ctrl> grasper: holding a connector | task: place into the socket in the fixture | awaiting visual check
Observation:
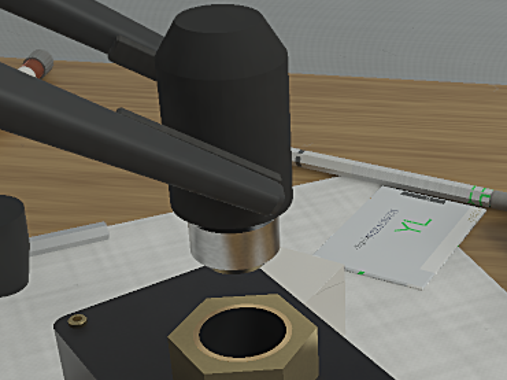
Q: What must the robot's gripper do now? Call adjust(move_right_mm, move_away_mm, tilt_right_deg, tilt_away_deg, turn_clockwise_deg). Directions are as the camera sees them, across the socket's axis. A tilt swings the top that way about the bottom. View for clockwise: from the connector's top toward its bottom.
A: adjust(0.1, -0.1, 0, 0, 0)
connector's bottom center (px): (236, 257)
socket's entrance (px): (242, 331)
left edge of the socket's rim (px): (198, 335)
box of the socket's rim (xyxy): [199, 307, 286, 358]
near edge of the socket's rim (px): (244, 357)
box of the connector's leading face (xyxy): [205, 241, 267, 274]
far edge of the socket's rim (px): (240, 307)
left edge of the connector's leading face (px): (205, 259)
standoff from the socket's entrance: 19.0 mm
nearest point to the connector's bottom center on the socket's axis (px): (236, 258)
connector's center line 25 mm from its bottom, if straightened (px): (227, 149)
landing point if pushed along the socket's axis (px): (242, 331)
